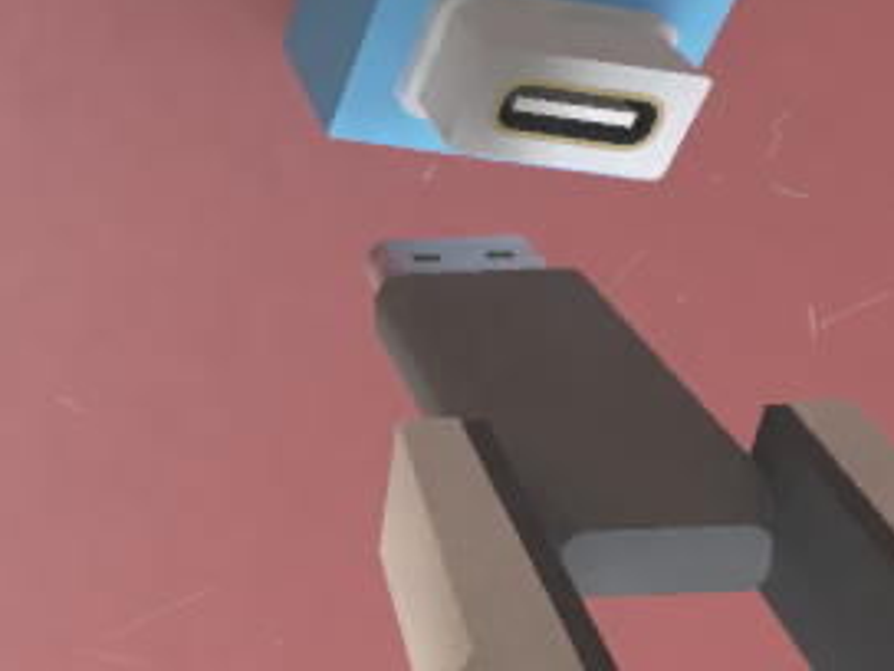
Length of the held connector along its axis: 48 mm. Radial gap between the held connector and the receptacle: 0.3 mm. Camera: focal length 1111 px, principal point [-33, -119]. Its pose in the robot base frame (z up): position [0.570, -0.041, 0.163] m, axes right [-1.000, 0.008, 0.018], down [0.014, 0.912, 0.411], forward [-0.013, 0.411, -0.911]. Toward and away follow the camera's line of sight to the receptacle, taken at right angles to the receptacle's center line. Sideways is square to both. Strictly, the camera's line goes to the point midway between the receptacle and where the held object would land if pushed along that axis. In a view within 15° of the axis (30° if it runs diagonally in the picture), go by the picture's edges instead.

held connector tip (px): [447, 260]
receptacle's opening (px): [577, 115]
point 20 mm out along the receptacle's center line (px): [664, 215]
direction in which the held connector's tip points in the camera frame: [0.01, -0.24, 0.97]
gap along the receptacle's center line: 10 mm
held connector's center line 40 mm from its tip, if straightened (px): [609, 545]
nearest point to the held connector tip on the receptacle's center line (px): [616, 161]
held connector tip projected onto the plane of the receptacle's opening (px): [419, 210]
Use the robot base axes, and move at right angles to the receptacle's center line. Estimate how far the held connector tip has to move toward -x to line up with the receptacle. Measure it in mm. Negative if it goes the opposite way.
19
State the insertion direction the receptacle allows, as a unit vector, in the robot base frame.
[0.00, 0.00, -1.00]
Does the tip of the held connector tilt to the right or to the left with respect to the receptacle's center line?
left
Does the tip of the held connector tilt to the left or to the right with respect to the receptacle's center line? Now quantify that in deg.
left, 5.2°
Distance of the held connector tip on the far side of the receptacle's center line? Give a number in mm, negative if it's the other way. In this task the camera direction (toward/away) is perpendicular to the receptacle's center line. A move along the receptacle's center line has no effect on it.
1
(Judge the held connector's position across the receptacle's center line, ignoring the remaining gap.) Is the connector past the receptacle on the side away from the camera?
Yes
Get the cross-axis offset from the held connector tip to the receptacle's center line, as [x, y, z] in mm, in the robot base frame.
[-19.2, -16.0, 0.0]
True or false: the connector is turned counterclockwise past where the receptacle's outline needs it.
True
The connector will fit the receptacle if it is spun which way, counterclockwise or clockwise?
clockwise
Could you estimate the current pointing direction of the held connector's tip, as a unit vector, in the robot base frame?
[-0.02, 0.18, -0.98]
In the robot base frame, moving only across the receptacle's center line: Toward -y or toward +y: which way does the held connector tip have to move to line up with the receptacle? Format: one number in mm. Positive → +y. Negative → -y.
-16
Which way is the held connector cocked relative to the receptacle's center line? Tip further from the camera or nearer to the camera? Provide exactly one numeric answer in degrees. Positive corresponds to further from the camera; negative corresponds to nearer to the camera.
9.1
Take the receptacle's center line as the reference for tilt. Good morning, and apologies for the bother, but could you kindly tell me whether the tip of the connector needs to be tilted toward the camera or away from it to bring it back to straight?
Toward
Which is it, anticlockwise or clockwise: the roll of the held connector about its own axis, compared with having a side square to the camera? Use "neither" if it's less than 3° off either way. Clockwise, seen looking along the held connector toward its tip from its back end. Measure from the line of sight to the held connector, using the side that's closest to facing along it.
clockwise
